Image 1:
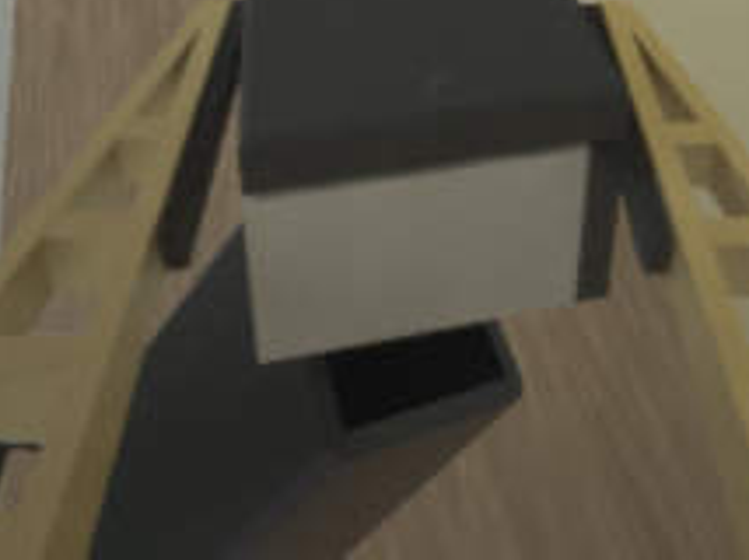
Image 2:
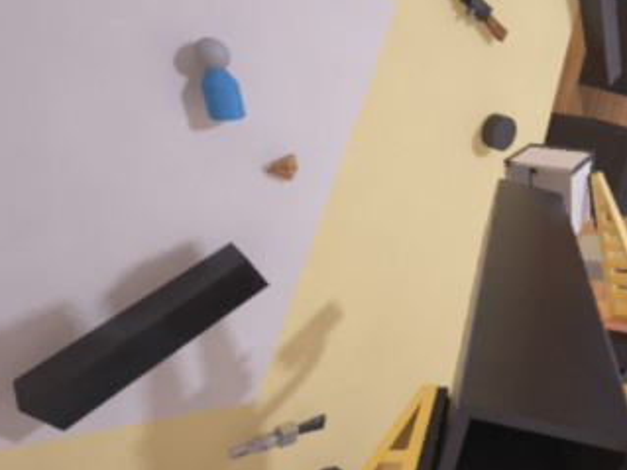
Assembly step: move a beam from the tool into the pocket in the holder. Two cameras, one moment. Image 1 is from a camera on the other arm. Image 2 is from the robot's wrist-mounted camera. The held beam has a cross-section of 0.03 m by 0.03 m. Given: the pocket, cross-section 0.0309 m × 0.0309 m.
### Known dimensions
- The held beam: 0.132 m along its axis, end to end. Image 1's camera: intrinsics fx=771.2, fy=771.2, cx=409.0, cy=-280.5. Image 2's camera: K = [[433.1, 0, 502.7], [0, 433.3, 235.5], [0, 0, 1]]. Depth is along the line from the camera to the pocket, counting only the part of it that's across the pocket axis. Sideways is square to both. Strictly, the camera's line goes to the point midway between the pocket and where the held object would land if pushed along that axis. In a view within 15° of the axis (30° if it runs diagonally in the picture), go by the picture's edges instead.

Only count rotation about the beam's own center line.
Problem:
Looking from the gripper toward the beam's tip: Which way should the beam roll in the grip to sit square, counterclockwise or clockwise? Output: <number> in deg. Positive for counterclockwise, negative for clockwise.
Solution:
16
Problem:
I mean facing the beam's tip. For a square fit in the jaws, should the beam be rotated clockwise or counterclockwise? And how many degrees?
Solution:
Clockwise, 16 deg
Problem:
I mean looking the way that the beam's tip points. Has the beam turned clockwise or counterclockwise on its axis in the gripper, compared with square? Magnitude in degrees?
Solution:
Clockwise, 16 deg
